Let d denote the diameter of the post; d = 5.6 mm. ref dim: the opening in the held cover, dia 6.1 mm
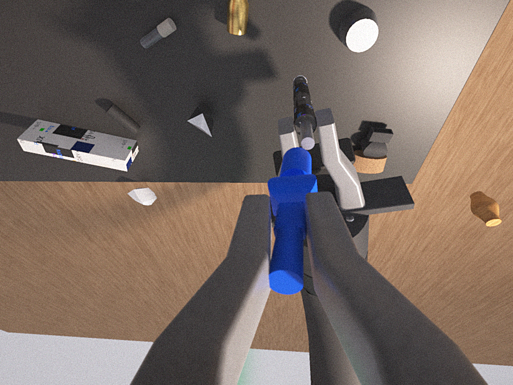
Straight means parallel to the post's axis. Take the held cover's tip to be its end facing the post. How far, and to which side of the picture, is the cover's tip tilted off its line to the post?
3° to the right

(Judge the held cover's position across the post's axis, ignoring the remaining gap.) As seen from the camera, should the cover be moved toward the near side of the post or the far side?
near

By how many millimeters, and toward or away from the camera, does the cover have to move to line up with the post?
6.2 mm toward the camera.

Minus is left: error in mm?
-5.0 mm
